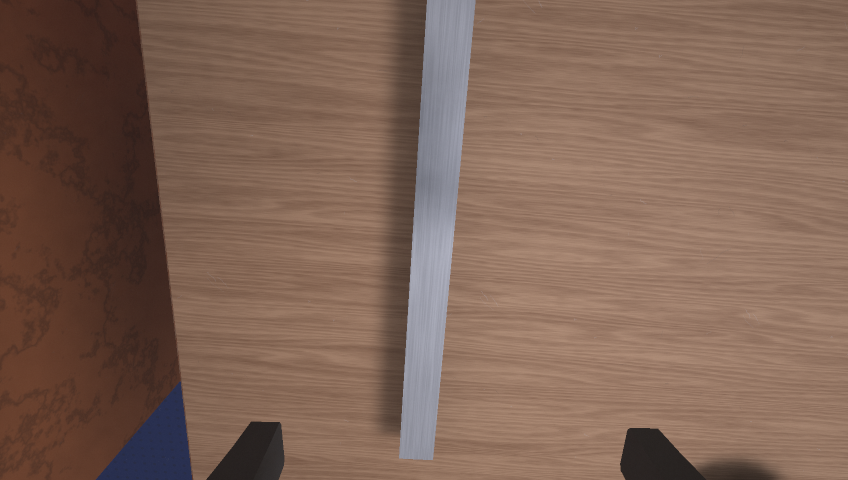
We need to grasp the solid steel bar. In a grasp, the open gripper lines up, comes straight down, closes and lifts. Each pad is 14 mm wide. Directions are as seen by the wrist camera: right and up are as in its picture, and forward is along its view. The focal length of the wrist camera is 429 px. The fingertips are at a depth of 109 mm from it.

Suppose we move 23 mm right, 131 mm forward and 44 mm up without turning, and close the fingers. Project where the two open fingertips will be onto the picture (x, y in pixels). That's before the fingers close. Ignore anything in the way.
(400, 253) and (555, 256)

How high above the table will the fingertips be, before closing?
8 mm

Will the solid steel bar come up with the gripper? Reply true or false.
true
